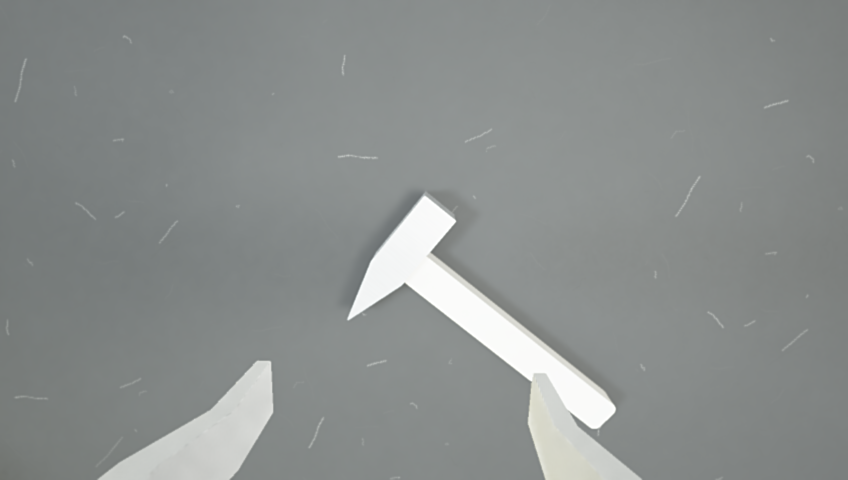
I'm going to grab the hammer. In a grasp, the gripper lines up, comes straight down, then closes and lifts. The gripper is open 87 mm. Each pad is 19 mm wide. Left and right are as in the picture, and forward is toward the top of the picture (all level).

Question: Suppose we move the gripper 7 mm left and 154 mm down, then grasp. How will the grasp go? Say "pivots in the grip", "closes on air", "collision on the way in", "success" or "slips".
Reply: success

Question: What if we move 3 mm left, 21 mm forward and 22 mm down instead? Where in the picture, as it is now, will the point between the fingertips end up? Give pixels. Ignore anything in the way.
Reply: (397, 309)

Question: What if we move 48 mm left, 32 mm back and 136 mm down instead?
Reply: (343, 323)
